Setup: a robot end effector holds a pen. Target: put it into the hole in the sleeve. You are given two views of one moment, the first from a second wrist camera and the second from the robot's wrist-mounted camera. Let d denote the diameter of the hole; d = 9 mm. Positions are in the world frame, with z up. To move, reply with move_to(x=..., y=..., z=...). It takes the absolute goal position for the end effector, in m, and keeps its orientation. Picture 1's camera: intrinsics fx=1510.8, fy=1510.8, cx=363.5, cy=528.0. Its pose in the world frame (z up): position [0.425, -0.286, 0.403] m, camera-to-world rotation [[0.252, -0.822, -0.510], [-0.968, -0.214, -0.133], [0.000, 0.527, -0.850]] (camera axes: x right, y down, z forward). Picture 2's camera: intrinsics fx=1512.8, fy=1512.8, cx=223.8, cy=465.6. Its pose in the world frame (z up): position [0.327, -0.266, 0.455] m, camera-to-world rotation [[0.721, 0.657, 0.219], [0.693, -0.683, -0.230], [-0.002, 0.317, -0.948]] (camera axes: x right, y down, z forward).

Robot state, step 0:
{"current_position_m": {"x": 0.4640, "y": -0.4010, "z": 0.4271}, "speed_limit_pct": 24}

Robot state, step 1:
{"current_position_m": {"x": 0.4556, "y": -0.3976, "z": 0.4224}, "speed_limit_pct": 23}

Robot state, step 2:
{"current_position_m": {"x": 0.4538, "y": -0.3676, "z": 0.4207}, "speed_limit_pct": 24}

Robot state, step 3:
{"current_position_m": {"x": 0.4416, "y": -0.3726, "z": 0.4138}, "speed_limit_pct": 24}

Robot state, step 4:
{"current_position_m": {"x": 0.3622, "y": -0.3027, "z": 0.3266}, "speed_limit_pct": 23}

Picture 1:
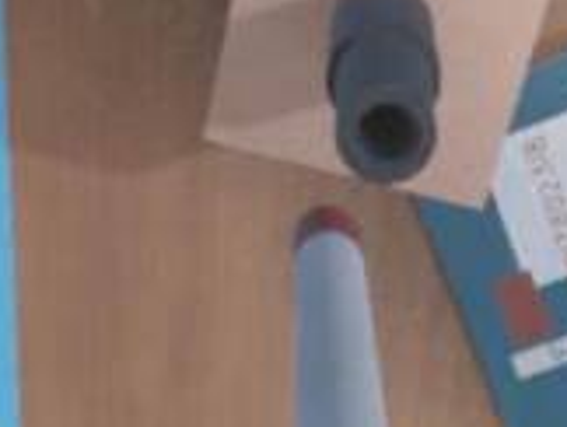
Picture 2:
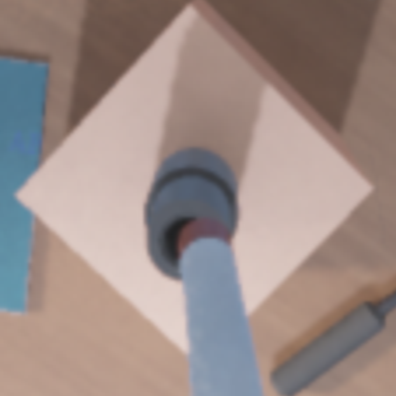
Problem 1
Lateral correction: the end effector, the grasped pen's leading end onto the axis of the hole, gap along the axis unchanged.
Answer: move_to(x=0.3645, y=-0.3108, z=0.3266)

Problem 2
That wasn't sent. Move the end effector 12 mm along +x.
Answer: move_to(x=0.3742, y=-0.3027, z=0.3266)

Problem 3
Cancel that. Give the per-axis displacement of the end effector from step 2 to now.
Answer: {"x": -0.0916, "y": 0.0649, "z": -0.0941}

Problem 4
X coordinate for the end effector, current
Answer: 0.3622
